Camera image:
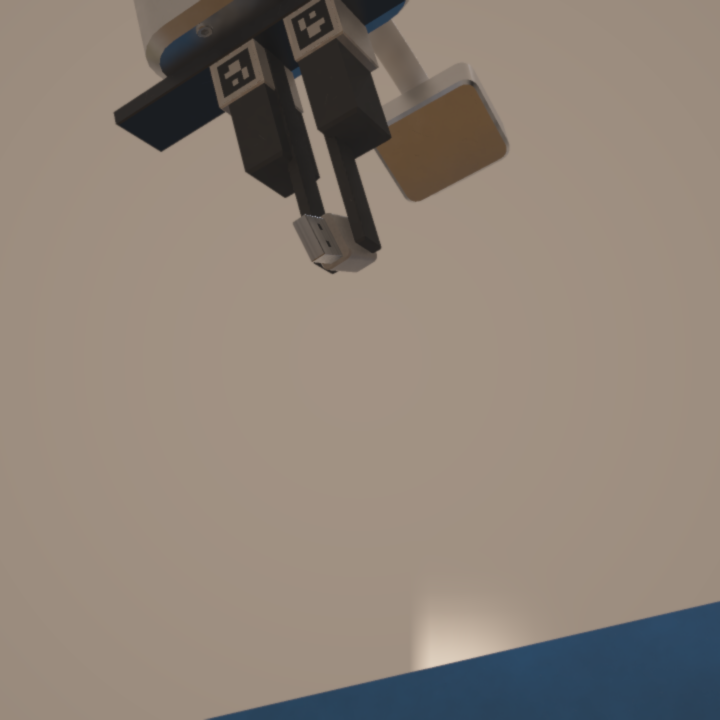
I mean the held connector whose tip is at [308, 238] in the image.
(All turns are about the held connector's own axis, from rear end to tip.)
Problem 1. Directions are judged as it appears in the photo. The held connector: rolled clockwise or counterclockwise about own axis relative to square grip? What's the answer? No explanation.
Counterclockwise

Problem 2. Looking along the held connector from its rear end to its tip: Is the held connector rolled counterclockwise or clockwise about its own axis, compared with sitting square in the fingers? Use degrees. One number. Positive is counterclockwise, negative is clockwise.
-5
